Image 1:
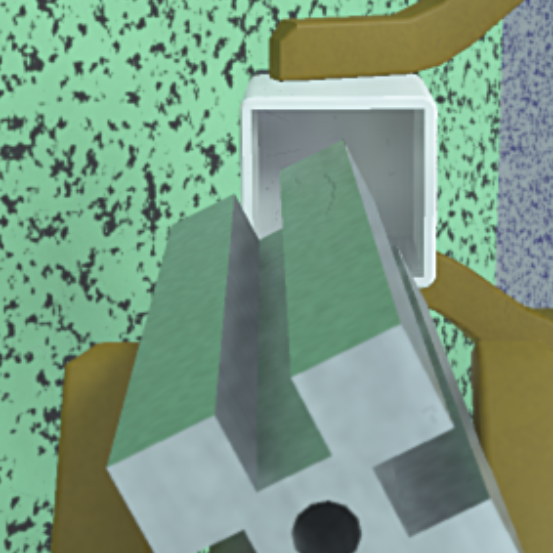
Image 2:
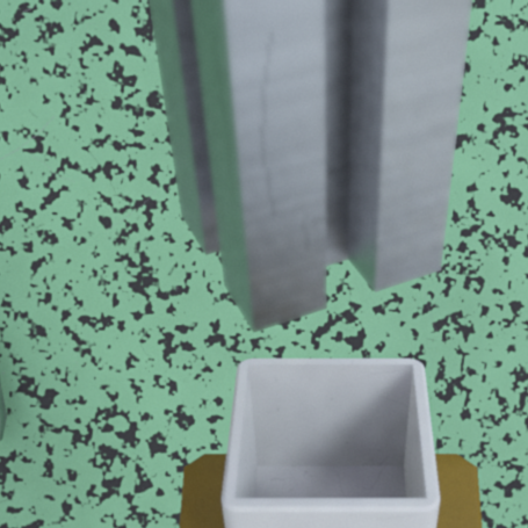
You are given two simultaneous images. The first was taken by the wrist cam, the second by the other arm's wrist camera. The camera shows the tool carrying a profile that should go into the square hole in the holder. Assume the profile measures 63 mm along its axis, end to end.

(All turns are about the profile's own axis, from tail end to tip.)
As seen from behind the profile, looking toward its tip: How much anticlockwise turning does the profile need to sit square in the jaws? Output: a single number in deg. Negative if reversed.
-26
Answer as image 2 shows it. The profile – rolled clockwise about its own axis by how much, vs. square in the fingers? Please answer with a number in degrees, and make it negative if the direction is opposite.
-26
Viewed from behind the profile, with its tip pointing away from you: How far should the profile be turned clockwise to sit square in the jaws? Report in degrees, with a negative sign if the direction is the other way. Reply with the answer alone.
26
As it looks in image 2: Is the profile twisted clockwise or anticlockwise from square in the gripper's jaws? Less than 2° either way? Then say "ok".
anticlockwise
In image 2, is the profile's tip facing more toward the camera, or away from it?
away
